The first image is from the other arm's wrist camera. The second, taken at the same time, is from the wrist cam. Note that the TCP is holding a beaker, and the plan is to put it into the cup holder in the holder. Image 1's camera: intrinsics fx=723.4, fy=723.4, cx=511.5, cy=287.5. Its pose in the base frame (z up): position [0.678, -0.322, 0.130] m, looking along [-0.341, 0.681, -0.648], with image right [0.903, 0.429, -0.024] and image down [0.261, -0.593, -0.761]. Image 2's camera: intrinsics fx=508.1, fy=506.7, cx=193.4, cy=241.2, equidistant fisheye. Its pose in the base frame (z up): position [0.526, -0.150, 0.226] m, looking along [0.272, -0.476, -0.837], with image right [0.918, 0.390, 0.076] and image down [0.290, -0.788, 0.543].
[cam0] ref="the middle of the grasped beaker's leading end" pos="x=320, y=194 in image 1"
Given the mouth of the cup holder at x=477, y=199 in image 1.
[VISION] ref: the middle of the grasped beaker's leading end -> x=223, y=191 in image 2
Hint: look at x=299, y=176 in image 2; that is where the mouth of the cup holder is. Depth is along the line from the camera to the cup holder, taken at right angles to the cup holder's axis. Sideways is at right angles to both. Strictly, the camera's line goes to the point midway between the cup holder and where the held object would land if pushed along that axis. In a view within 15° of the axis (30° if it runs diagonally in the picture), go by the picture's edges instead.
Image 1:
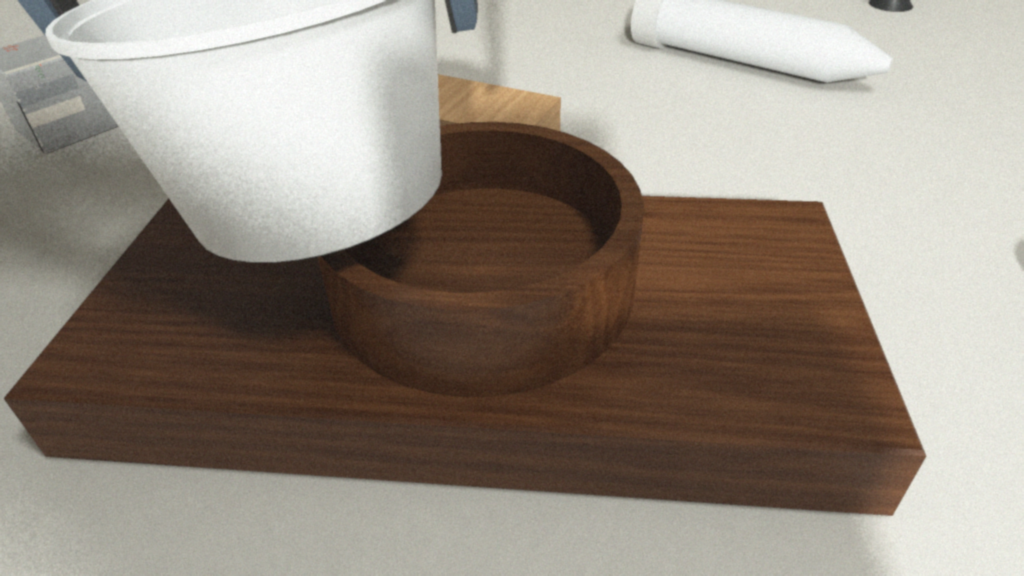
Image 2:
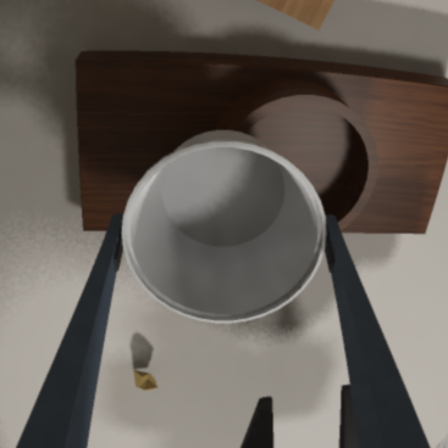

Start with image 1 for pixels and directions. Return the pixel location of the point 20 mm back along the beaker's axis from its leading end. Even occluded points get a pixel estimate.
x=290, y=101
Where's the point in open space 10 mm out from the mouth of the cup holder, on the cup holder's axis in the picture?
x=474, y=158
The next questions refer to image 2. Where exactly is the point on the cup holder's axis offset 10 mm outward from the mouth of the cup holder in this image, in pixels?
x=306, y=187
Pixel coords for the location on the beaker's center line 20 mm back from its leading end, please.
x=223, y=212
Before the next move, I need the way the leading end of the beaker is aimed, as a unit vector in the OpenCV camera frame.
[0.04, -0.47, 0.88]
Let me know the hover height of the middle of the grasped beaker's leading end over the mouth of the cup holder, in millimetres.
4
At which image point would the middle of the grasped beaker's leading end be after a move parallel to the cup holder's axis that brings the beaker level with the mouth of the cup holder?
x=222, y=187
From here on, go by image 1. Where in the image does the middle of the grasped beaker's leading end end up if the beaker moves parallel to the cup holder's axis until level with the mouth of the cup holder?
x=324, y=209
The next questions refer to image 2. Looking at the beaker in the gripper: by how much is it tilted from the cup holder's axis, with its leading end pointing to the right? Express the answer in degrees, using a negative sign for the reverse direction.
4
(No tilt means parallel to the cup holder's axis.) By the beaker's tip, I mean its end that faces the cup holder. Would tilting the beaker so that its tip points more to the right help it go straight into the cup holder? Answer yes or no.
no
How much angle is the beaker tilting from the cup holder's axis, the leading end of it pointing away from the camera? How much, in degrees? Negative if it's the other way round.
7
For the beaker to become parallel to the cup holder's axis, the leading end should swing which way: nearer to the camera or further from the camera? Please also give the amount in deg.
7° nearer
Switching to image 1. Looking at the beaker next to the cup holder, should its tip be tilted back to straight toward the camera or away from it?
Its tip should be tilted back away from the camera.
